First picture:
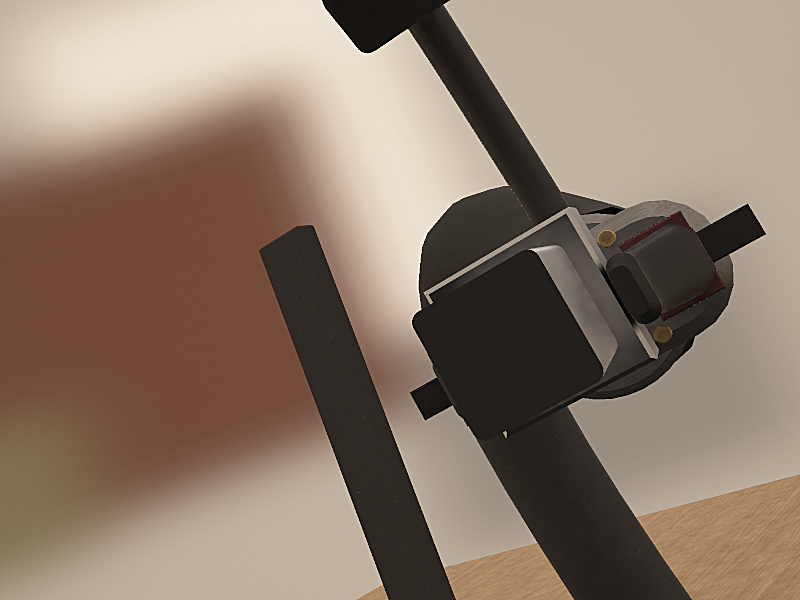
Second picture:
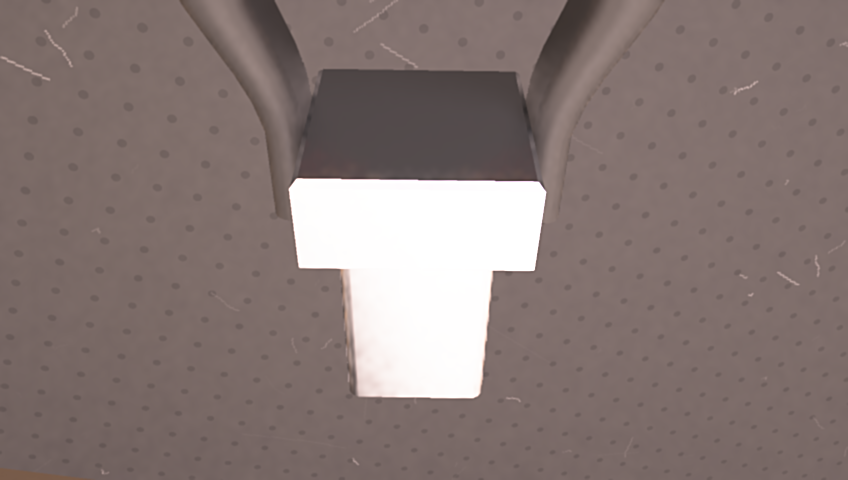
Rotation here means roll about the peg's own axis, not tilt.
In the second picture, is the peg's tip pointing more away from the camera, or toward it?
Away
